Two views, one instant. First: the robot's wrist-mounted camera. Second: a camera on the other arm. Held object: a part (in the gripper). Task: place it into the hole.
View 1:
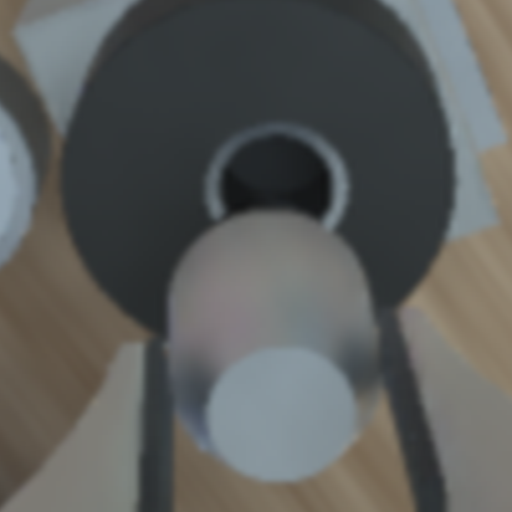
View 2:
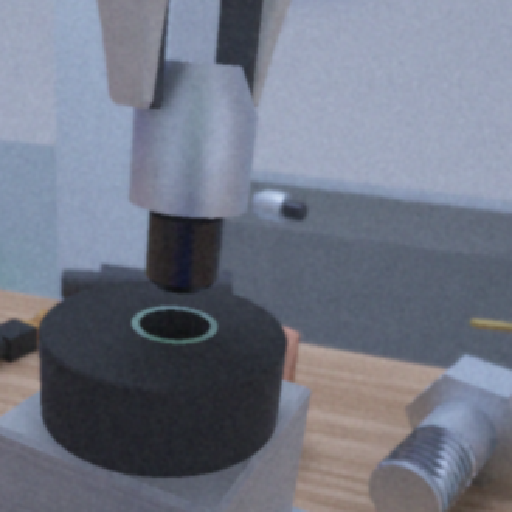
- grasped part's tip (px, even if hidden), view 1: [262, 245]
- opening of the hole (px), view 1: [276, 188]
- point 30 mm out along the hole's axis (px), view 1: [275, 318]
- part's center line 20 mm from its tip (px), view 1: [272, 332]
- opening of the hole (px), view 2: [174, 324]
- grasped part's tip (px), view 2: [180, 285]
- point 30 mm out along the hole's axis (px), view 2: [184, 154]
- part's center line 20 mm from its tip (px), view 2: [191, 165]
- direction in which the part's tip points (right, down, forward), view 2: [-0.09, 0.93, 0.35]
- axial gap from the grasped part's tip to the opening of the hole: 8.7 mm
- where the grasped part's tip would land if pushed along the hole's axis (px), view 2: [177, 331]
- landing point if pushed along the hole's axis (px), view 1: [263, 212]

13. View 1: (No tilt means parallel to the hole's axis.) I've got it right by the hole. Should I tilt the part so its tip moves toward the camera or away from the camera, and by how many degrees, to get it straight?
Tip toward the camera, 2°

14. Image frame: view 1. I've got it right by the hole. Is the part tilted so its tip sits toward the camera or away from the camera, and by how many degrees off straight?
Tip away from the camera, 2°

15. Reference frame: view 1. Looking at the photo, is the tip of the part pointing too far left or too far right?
It's pointing too far left.

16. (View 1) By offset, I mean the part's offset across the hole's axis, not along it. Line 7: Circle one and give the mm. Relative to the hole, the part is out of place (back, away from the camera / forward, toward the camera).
Back, away from the camera, 2.7 mm

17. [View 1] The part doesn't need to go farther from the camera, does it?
No, it doesn't.
